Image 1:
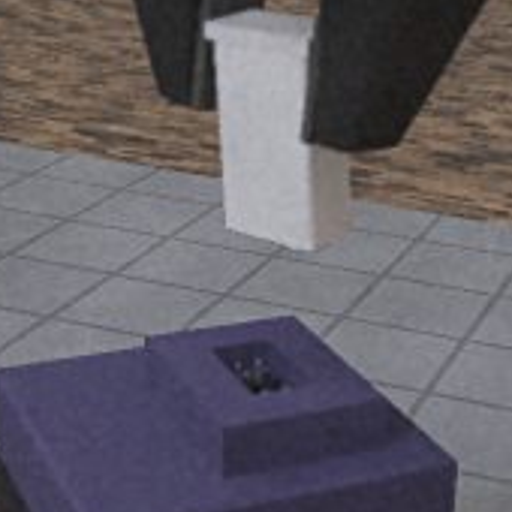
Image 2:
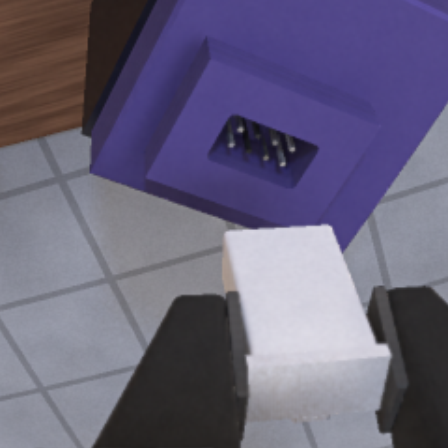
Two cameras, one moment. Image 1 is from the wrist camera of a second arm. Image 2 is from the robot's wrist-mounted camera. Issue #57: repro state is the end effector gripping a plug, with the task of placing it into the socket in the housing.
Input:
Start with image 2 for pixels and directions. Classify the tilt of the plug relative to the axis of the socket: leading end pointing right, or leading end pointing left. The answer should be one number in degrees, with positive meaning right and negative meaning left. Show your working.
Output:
Leading end at [276, 251]
20 mm back along its center line: [305, 349]
If it were straight, that would be at [297, 357]
The difference has a component of 8.9 px right
At about 8.27 px/mm, that's 8.9 / 8.27 = 1.1 mm
Its back end leans asin(1.1 / 20) = 3° that way, so its leading end points left
Answer: -3
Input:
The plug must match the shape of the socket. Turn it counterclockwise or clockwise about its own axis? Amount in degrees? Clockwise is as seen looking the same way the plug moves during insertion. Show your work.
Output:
Across its leading end, its midline runs from [222, 255] to [329, 248]
Matched to the socket, that would run from [228, 236] to [322, 266]
So it's rolled about 25° counterclockwise
Answer: Clockwise, 25°
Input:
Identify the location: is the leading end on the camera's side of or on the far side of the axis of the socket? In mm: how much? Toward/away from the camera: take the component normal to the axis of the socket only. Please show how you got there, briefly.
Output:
Image 2: leading end at [276, 251], socket at [263, 152]
Image 1: leading end at [288, 231], socket at [261, 366]
Let g be the gap along the axis, d the offset away from image 2's camera, and s the offset to the right in image 2
s ≈ -1.2 mm
In image 2 it looks 13.7 mm out along the axis: 0.58 g + 0.82 d + 0.01 s = 13.7
In image 1 it looks 17.5 mm out along the axis: 0.91 g + 0.38 d + 0.2 s = 17.5
Solving: g = 17.8 mm, d = 4.2 mm
Answer: Far side, 4.2 mm
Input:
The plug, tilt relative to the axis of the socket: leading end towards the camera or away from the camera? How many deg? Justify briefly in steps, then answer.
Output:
If it were straight, the plug would be seen about 41° from end-on
It's seen about 38° from end-on
Its back end leans 41 - 38 = 3° towards the camera, so its leading end points away from the camera
Answer: Away, 3°
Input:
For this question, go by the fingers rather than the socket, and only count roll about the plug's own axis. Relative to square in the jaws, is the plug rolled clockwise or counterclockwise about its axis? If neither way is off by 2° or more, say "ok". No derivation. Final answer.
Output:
ok
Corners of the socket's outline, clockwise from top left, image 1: [208, 348], [269, 339], [316, 384], [253, 395]
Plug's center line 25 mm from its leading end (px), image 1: [280, 40]
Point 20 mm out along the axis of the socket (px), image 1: [265, 223]
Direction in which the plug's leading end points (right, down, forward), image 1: [0.01, 0.91, 0.42]
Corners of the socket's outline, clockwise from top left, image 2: [231, 112], [321, 147], [292, 190], [204, 158]
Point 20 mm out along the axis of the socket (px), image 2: [282, 237]
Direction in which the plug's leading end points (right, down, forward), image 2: [-0.06, -0.45, 0.89]
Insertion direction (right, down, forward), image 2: [-0.02, -0.51, 0.86]
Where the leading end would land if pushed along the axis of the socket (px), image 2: [260, 176]
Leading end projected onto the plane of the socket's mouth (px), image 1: [284, 356]
